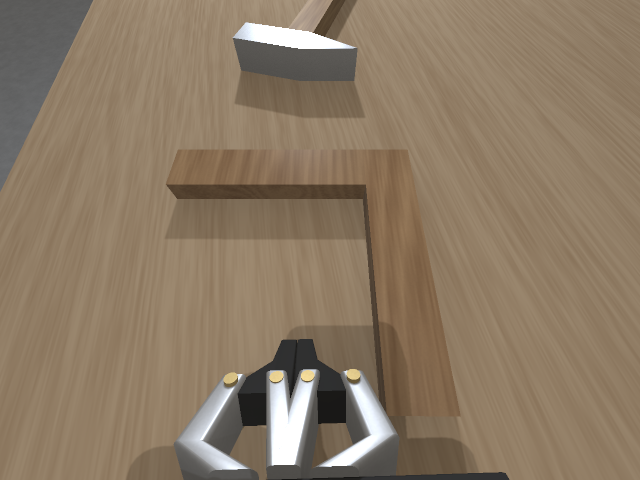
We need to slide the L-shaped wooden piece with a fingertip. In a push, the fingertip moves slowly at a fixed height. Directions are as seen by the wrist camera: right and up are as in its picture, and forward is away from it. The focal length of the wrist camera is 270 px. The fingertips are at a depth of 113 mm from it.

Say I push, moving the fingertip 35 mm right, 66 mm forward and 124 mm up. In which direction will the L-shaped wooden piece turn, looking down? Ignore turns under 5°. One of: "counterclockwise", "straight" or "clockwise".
straight

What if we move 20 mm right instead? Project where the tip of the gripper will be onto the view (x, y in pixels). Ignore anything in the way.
(346, 353)

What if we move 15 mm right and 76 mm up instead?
(333, 171)

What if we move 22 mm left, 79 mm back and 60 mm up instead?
(70, 135)
